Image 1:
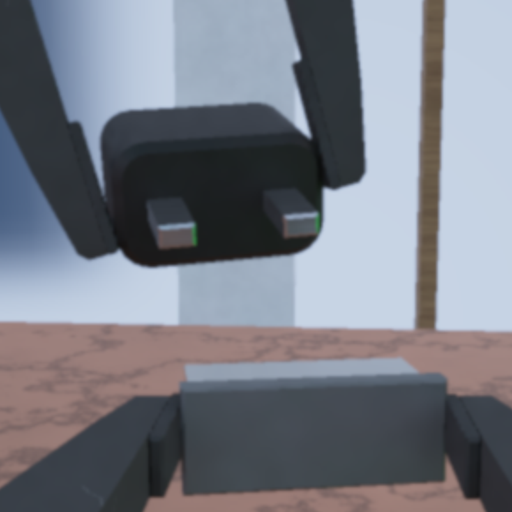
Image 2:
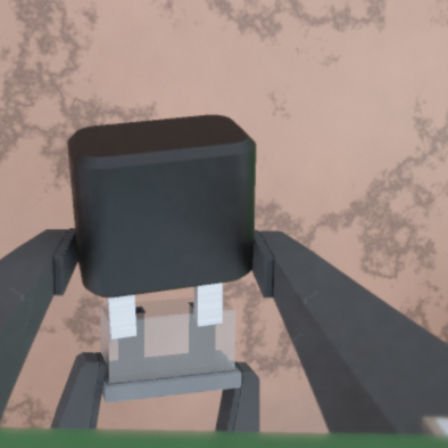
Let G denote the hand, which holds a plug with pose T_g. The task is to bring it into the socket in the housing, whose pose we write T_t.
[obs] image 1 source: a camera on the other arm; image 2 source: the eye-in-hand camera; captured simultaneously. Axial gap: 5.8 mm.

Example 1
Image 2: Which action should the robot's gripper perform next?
Tilt the plug's rear end 13° away from the camera, pivoting on its leading end. Turn it 3° counterclockwise, as seen from its rear end. Move the plug 30.2 mm away from the camera. Then slide it straight in.

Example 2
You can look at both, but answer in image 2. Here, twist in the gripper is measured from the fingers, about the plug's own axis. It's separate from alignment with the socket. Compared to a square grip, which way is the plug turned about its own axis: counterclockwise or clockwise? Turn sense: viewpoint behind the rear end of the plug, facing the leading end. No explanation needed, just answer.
counterclockwise

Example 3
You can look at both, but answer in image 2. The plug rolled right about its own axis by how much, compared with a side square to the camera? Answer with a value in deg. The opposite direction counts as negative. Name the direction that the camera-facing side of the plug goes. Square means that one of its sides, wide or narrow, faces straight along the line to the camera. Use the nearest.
11
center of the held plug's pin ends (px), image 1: [240, 231]
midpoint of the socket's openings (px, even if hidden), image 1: [294, 399]
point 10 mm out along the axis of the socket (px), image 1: [286, 386]
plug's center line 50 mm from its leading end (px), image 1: [196, 162]
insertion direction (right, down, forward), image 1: [0.16, 0.17, -0.97]
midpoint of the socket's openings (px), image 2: [167, 307]
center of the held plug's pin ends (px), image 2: [165, 328]
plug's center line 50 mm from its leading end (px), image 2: [159, 140]
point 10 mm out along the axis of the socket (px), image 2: [167, 274]
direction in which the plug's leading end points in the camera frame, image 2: [0.04, 0.92, 0.38]
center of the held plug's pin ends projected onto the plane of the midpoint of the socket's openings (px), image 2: [165, 349]
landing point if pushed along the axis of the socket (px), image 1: [243, 234]

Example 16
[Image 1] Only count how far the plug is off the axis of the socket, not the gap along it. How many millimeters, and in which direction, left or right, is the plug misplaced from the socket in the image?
8.5 mm, left

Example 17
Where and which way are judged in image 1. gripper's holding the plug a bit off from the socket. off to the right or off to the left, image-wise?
to the left
